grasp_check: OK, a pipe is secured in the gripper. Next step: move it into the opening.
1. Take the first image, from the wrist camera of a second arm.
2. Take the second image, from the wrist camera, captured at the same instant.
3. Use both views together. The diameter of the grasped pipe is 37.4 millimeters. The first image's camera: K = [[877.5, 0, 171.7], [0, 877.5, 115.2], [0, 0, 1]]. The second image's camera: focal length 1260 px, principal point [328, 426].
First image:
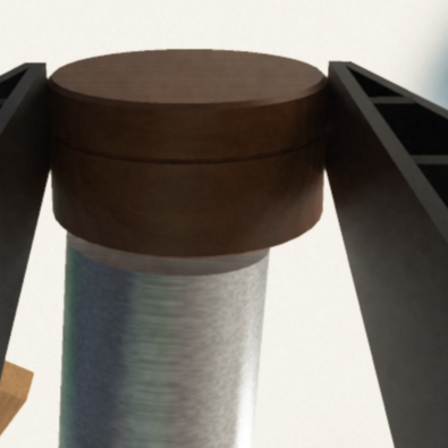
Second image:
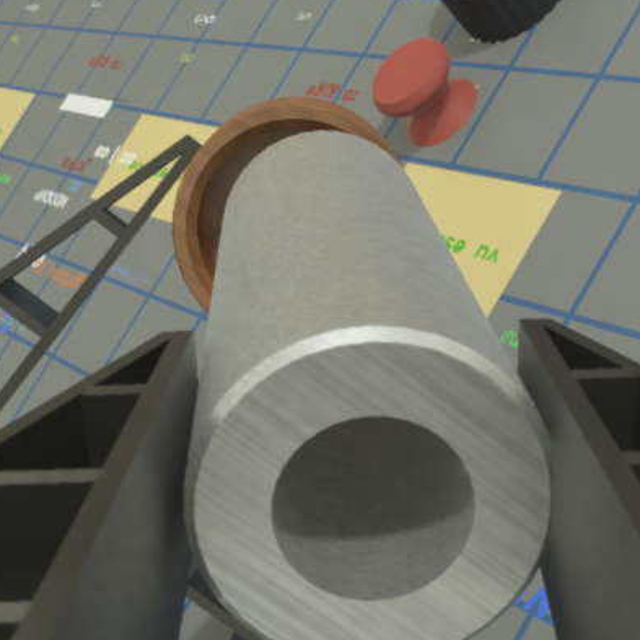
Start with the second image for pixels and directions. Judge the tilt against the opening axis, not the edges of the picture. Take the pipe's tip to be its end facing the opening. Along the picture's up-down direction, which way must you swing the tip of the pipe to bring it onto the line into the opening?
Downward

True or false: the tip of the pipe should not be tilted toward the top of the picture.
True

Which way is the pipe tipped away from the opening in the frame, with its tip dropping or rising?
rising

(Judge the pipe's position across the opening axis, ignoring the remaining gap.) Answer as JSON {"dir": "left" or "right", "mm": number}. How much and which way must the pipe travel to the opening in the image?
{"dir": "left", "mm": 5.2}

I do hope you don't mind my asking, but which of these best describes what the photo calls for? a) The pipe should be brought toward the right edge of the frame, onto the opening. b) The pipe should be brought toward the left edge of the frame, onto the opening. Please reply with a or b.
b

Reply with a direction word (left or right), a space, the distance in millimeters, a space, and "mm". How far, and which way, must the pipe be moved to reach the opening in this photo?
left 5.2 mm

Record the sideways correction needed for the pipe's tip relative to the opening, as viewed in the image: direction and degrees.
Right, 2°

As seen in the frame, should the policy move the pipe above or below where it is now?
Below
